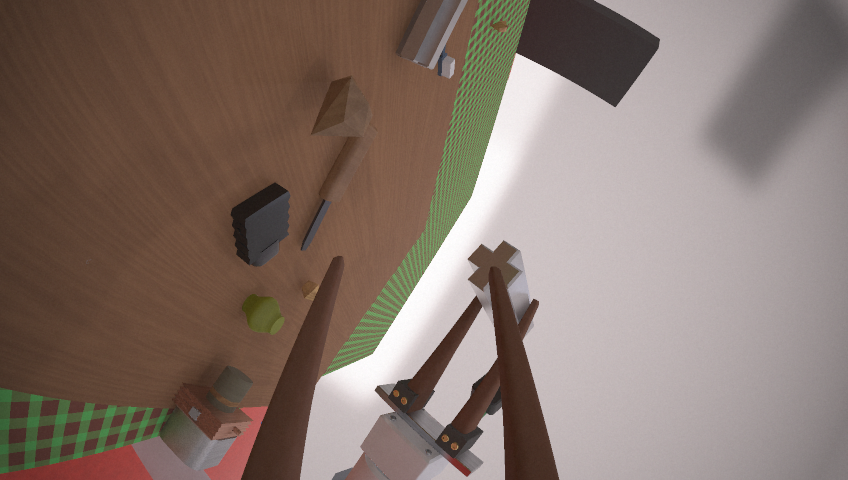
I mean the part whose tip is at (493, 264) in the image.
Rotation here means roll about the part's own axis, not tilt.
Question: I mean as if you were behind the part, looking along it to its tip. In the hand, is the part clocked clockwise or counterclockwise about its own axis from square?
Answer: counterclockwise
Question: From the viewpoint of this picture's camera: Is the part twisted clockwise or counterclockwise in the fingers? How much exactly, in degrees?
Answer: clockwise, 5°
